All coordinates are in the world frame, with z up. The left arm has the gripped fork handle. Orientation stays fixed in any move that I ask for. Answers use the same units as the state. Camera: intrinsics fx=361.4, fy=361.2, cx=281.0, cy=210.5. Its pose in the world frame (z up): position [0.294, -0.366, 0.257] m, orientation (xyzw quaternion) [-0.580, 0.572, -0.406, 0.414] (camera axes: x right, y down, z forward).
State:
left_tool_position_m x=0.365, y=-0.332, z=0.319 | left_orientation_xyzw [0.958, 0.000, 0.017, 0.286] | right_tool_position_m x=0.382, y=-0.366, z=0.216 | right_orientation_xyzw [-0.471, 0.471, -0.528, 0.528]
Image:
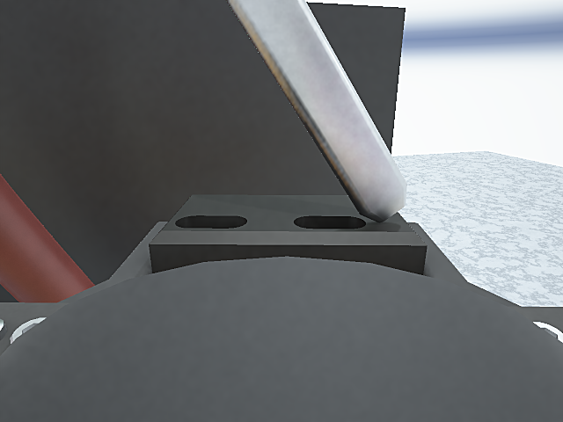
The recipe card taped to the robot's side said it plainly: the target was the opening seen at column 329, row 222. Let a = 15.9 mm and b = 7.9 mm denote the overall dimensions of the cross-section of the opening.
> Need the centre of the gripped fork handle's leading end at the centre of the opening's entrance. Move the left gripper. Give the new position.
x=0.365, y=-0.319, z=0.317
